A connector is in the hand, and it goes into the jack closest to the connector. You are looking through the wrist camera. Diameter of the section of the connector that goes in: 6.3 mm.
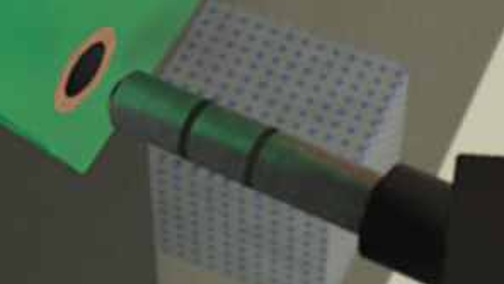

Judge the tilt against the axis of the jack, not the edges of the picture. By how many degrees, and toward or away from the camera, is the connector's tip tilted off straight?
8 degrees, away from the camera.
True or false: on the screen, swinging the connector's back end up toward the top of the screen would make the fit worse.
True
